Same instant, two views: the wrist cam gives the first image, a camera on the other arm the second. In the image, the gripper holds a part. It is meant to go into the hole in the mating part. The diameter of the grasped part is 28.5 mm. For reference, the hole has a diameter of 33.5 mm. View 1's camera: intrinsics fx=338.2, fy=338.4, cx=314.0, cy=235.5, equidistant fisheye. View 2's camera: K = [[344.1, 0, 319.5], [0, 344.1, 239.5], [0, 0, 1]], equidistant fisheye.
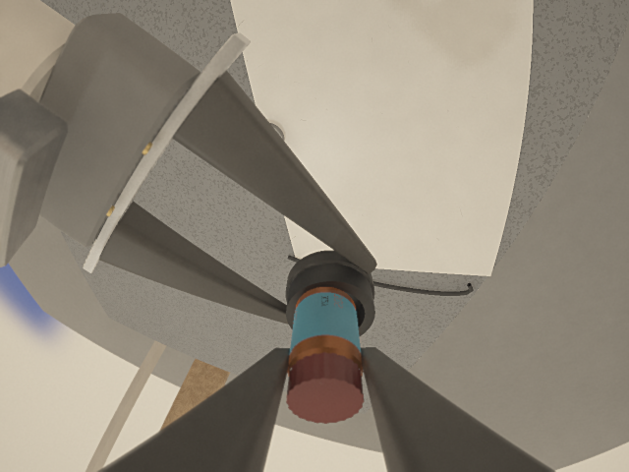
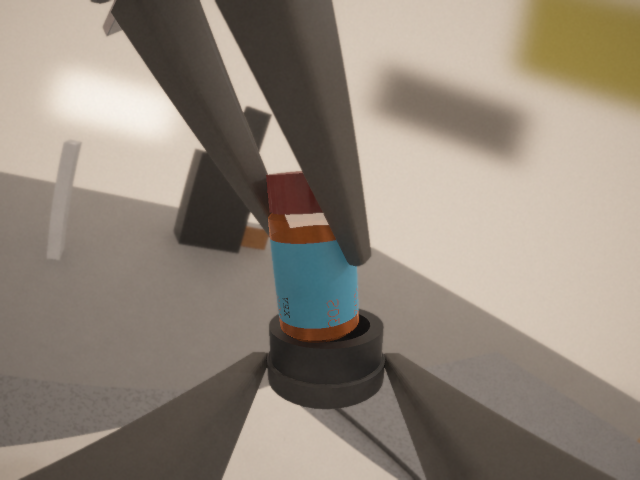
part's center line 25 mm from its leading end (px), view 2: [314, 260]
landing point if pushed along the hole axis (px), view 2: [319, 329]
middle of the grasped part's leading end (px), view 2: [319, 325]
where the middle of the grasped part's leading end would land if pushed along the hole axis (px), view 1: [325, 307]
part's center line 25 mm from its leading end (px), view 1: [325, 345]
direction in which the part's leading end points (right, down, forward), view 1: [0.03, -0.42, 0.91]
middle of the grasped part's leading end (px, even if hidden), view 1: [325, 309]
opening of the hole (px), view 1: [330, 316]
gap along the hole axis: 1.5 mm
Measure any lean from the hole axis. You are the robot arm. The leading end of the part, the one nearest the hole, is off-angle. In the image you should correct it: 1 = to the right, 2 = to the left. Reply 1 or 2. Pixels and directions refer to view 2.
2
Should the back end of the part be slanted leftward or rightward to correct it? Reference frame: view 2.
It should be slanted rightward.
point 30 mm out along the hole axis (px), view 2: [326, 245]
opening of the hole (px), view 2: [326, 323]
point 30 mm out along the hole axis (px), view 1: [331, 364]
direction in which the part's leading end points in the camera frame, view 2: [0.07, 0.97, 0.23]
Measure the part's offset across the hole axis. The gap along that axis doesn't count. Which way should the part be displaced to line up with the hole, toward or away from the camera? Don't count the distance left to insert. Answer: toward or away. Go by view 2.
away
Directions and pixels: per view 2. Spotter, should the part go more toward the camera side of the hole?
No
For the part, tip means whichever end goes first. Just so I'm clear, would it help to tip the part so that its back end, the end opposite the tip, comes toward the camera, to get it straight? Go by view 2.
No
